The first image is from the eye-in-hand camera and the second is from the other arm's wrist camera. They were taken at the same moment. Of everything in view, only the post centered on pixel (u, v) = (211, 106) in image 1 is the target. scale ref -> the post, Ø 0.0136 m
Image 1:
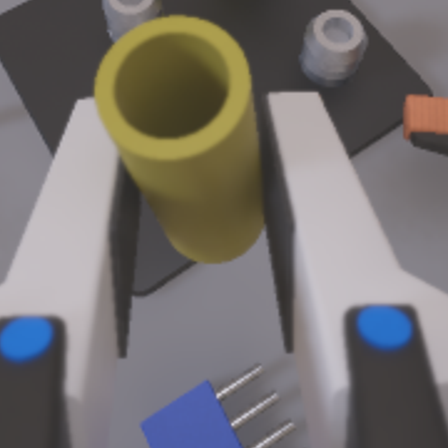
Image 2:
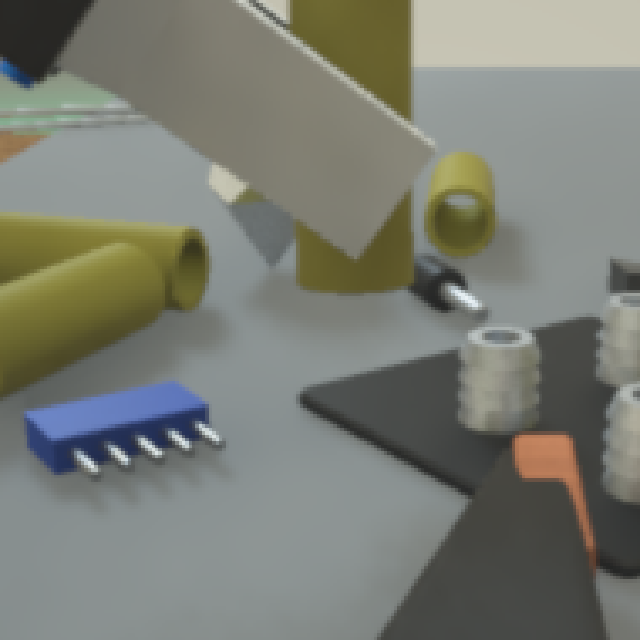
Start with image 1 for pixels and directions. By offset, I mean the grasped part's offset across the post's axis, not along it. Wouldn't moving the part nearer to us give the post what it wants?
No

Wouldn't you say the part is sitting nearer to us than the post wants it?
Yes

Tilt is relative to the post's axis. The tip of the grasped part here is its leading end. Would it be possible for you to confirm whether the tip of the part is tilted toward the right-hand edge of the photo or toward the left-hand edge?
It is tilted toward the right-hand edge.
